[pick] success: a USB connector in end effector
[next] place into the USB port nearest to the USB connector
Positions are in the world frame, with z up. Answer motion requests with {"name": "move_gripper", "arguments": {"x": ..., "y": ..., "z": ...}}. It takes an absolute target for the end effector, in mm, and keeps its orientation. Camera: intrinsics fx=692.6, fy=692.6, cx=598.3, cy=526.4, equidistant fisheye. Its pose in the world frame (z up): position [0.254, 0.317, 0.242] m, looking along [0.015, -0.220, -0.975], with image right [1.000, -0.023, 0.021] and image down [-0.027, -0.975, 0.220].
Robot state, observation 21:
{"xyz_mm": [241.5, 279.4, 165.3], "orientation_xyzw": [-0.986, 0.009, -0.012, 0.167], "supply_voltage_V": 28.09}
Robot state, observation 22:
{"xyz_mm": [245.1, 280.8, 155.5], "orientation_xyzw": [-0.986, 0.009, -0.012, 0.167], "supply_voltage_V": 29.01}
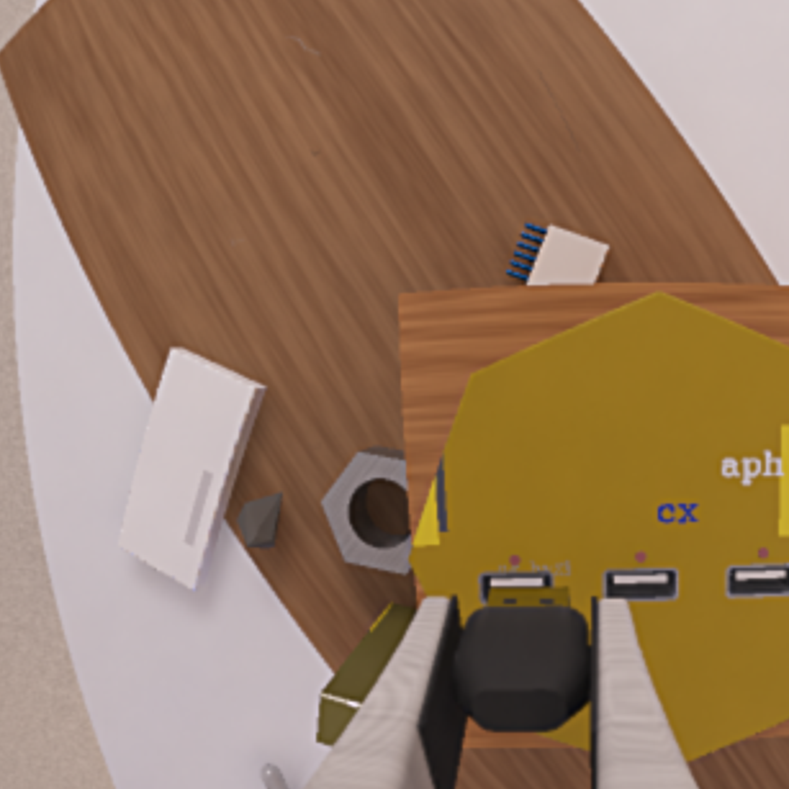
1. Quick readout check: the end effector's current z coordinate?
155.5
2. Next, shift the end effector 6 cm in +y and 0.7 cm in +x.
{"name": "move_gripper", "arguments": {"x": 252.1, "y": 340.8, "z": 155.5}}
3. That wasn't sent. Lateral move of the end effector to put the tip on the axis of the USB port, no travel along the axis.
{"name": "move_gripper", "arguments": {"x": 240.8, "y": 276.3, "z": 155.5}}
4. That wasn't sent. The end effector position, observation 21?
[241.5, 279.4, 165.3]
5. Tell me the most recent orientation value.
[-0.986, 0.009, -0.012, 0.167]
